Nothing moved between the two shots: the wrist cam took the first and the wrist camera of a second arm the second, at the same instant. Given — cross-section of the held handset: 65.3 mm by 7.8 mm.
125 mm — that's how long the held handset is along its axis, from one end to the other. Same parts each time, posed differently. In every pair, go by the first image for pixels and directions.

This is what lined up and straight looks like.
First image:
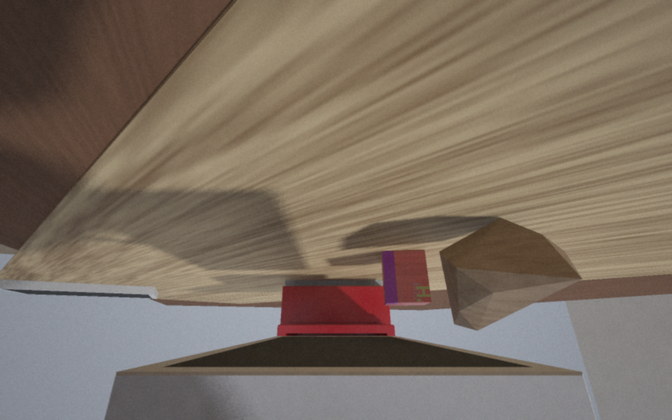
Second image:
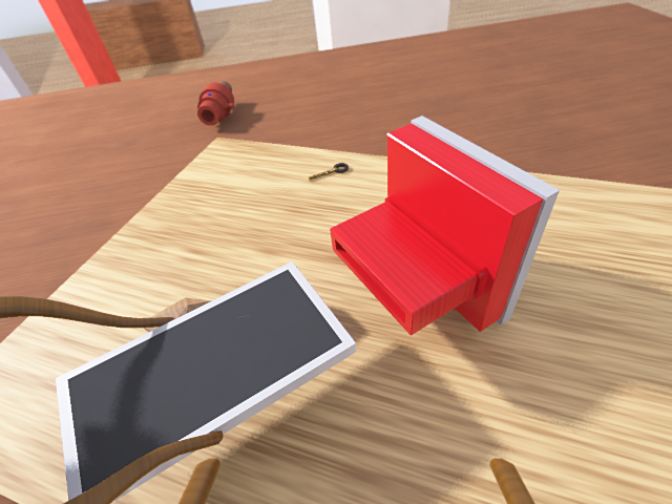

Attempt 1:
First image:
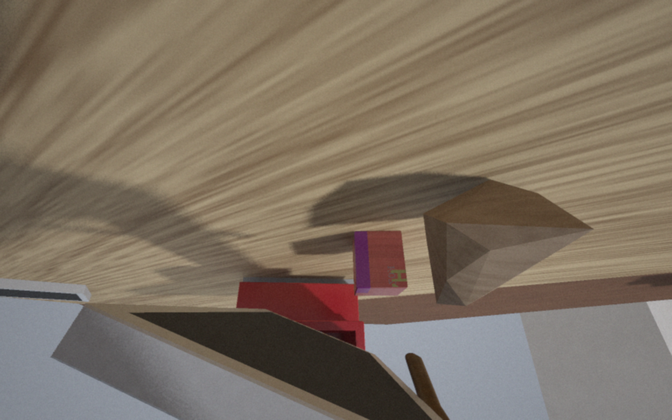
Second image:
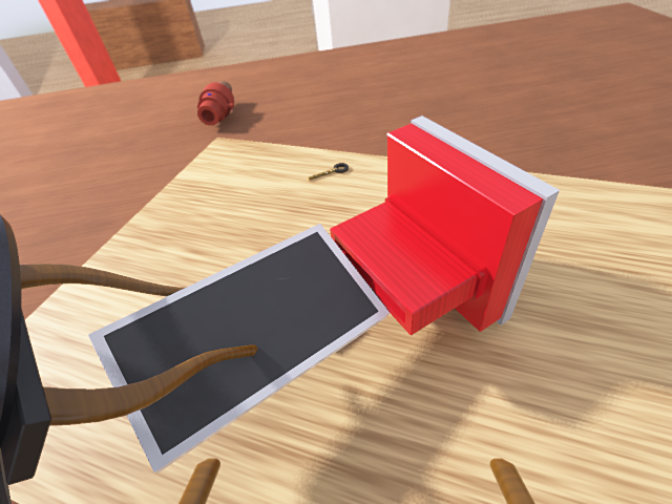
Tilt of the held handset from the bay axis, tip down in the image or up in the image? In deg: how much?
6° up
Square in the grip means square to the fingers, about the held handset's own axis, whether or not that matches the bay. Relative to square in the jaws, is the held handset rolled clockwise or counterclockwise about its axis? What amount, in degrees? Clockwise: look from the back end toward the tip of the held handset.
21° clockwise
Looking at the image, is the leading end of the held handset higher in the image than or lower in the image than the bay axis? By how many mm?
0 mm
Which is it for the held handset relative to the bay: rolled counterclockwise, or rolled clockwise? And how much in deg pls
21° clockwise
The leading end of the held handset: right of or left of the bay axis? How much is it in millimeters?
11 mm right
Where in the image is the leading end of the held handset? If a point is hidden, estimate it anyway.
(316, 338)
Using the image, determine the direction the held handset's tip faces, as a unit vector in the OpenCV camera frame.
[-0.01, 0.34, 0.94]

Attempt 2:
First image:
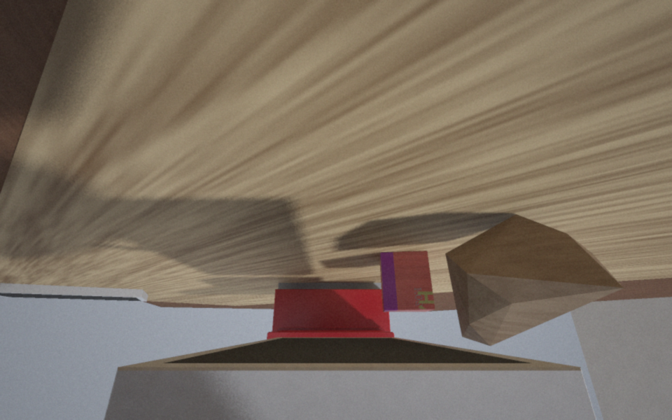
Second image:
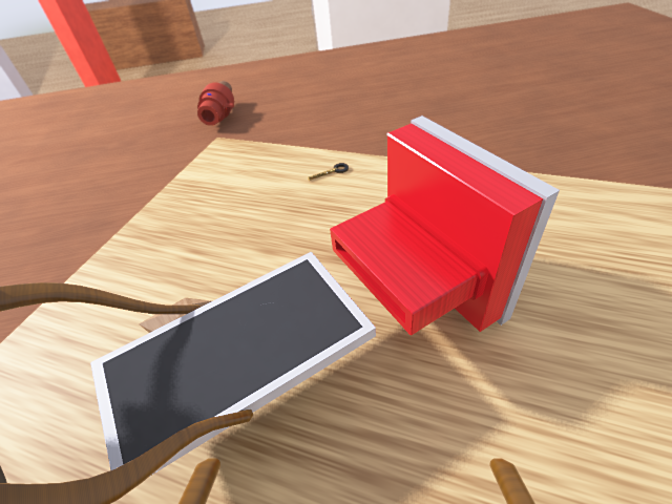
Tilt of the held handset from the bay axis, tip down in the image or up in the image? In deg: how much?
1° down
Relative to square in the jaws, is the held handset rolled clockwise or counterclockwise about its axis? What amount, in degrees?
0°
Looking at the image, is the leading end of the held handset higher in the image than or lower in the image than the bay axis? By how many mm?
3 mm higher
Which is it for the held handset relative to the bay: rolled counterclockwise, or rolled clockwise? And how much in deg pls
0°
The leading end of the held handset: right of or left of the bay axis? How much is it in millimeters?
3 mm right
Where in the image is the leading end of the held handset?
(336, 345)
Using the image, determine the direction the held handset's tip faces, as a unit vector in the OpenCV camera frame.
[0.00, 0.39, 0.92]

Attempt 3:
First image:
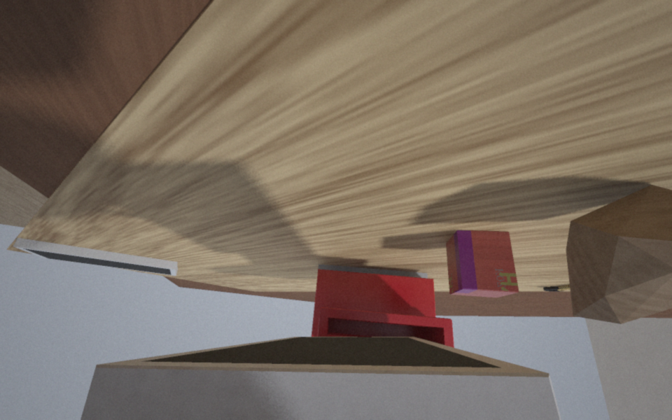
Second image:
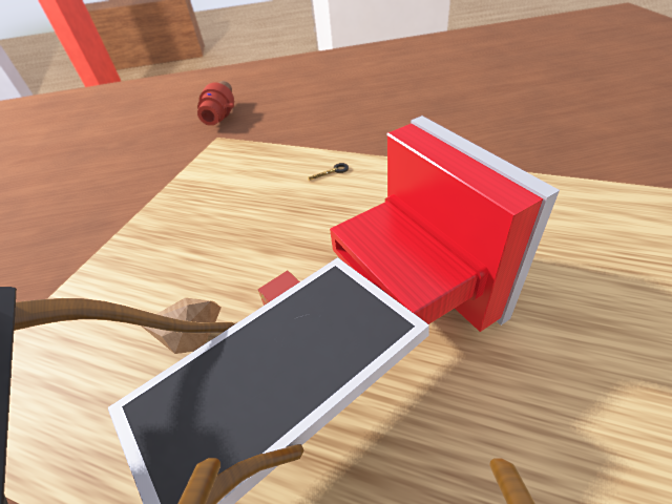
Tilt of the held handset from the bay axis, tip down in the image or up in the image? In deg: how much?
0°
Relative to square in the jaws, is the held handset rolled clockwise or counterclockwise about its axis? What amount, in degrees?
0°
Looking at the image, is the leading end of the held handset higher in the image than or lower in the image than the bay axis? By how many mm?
7 mm lower
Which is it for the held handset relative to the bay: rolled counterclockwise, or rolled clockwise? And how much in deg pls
5° counterclockwise
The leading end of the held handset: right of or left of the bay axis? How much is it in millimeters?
19 mm left
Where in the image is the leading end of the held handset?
(353, 344)
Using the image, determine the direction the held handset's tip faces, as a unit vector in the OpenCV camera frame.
[0.13, 0.38, 0.91]

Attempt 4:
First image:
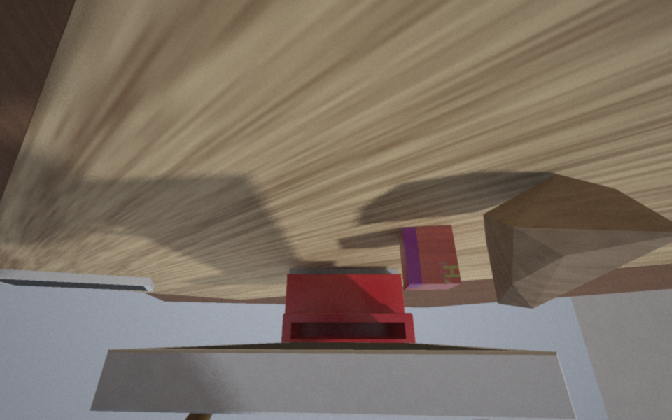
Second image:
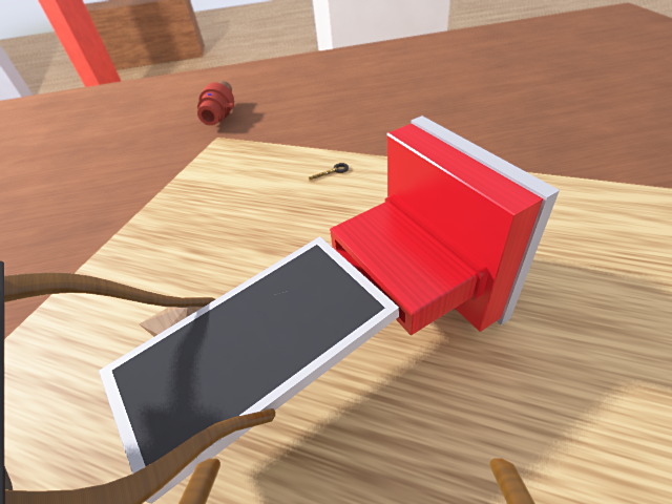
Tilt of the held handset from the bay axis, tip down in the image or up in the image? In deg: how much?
3° down
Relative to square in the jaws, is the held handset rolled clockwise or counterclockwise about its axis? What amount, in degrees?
0°
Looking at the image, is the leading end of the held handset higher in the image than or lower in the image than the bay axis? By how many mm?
10 mm lower
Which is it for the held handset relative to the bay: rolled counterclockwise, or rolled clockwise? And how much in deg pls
0°
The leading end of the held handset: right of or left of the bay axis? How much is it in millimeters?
1 mm left
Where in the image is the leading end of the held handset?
(347, 350)
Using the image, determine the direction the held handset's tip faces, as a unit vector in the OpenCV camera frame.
[0.08, 0.42, 0.90]

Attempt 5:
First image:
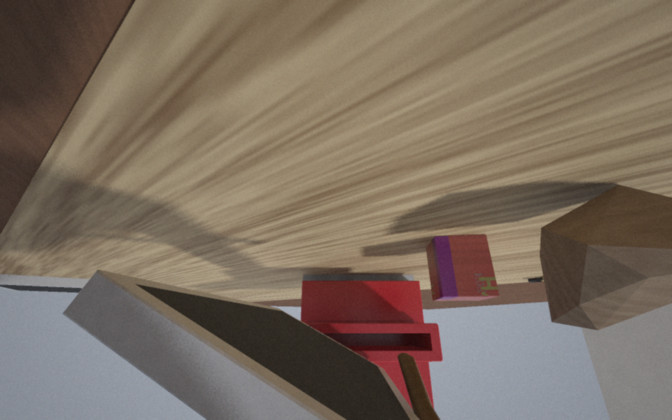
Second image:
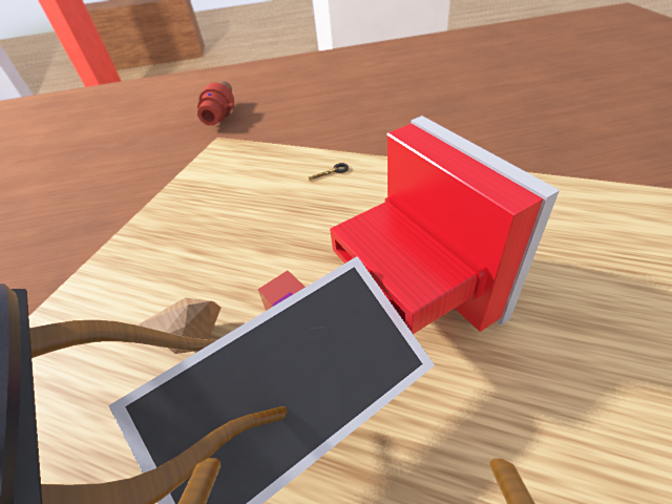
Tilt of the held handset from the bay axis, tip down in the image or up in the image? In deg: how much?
0°
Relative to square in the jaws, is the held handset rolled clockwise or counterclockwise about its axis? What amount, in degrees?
27° clockwise
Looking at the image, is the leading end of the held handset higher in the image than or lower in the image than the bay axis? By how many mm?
1 mm lower
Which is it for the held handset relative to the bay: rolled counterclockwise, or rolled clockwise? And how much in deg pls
27° clockwise
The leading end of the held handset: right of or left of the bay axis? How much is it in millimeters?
26 mm left
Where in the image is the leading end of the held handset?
(325, 343)
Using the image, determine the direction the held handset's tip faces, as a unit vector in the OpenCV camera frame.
[0.06, 0.38, 0.92]
